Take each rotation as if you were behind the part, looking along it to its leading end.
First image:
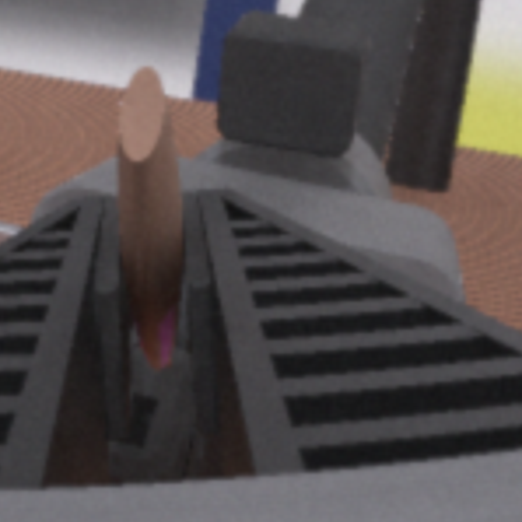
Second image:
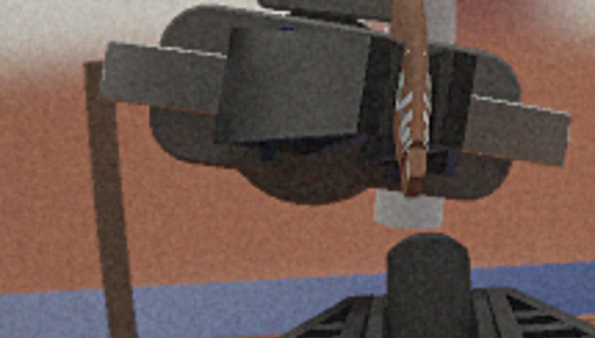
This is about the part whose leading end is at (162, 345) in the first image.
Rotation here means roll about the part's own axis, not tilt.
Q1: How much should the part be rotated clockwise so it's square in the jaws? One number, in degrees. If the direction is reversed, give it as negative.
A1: -7.4
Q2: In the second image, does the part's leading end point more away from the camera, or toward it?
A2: toward
